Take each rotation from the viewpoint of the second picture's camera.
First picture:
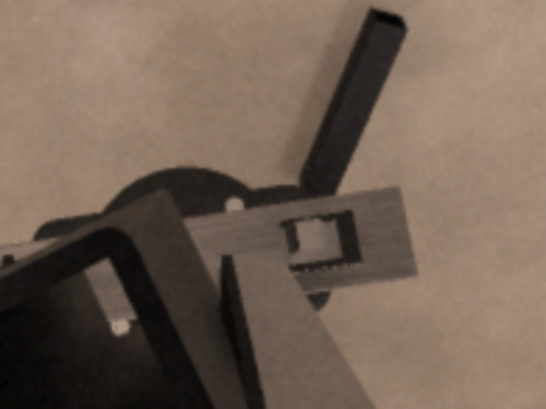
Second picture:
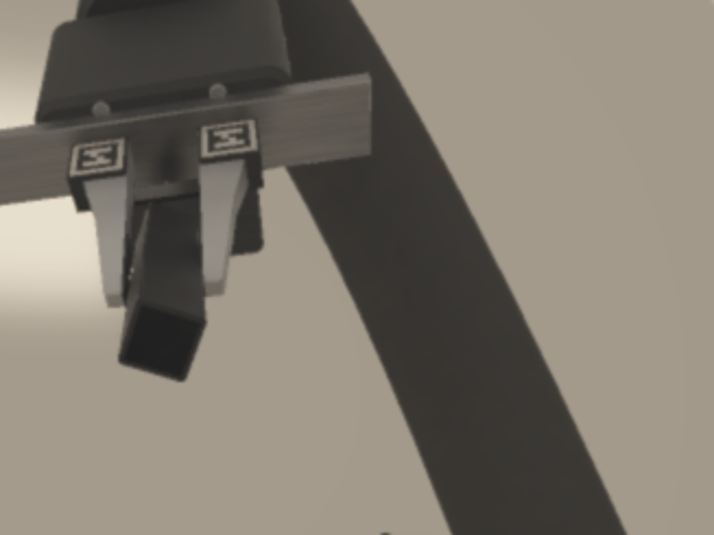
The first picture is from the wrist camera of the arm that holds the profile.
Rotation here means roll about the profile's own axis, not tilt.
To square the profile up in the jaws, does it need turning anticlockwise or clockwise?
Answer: anticlockwise
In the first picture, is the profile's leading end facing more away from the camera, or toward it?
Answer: away
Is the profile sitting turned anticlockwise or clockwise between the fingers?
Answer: clockwise
